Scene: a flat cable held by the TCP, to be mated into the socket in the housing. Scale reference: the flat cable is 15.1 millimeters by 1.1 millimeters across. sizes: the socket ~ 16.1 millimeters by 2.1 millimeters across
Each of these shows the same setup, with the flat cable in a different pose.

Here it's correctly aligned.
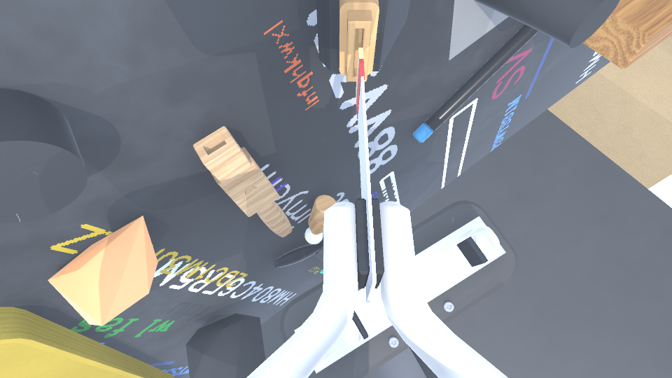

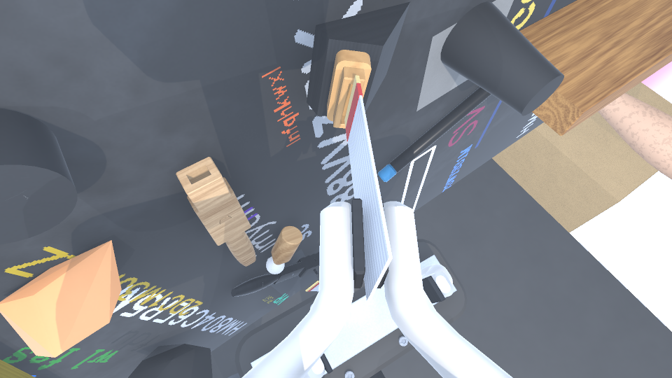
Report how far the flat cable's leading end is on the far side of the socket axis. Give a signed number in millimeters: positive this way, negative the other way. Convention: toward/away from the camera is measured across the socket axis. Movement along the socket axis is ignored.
-4

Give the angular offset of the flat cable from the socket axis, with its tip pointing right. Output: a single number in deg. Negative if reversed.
-2.6

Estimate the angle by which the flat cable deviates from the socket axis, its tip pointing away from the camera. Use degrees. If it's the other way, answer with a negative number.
9.6

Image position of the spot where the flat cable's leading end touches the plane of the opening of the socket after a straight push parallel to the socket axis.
[351, 94]

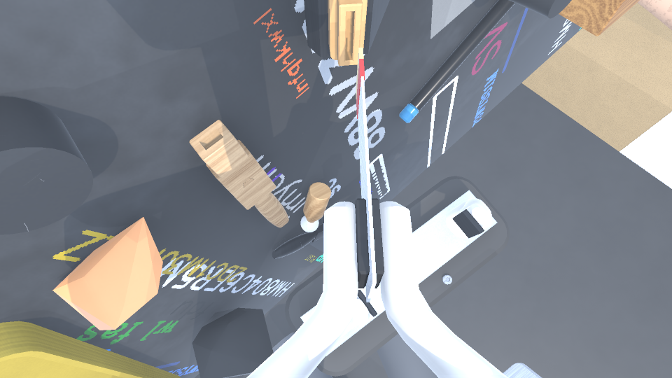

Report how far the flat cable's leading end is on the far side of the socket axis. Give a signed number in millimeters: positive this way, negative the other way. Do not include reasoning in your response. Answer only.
1

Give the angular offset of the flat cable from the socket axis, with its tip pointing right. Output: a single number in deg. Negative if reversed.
5.2

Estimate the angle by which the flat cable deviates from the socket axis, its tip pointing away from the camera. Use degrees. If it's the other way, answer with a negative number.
2.8

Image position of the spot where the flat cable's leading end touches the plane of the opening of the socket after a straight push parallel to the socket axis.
[353, 41]

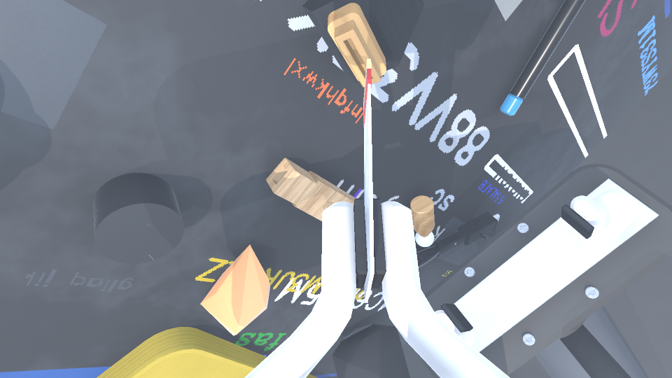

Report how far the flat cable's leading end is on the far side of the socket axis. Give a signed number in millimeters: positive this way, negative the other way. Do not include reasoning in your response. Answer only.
-2

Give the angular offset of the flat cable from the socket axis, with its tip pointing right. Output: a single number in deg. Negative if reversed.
1.3

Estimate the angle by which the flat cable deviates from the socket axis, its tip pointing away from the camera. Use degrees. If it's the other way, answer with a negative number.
3.3

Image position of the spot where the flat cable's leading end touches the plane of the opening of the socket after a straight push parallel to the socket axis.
[365, 56]
